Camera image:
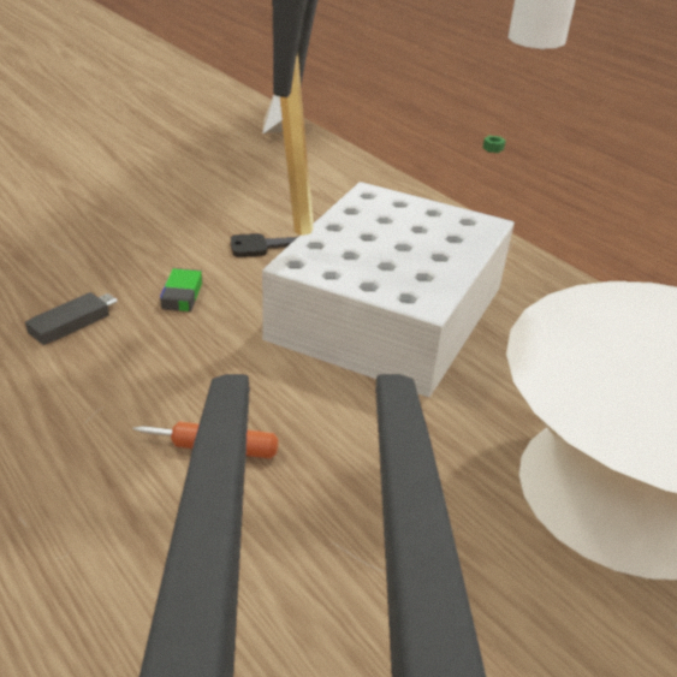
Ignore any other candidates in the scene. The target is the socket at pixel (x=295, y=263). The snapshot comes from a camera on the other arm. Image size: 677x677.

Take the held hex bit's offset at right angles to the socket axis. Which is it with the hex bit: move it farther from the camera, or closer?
Move it closer to the camera, 8.2 mm.
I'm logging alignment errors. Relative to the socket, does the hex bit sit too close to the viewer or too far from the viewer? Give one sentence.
It sits too far from the viewer.
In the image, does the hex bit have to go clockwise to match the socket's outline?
Yes.
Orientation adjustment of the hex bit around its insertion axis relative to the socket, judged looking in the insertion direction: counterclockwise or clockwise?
clockwise
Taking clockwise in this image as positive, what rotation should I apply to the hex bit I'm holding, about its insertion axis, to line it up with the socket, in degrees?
+15°
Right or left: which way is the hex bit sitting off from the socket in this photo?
right
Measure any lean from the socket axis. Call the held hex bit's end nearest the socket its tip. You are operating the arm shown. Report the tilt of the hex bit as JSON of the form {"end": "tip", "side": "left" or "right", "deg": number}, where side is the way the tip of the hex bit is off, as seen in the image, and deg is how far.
{"end": "tip", "side": "right", "deg": 7}
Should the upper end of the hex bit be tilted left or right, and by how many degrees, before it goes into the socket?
Right, 7 degrees
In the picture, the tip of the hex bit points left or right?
right
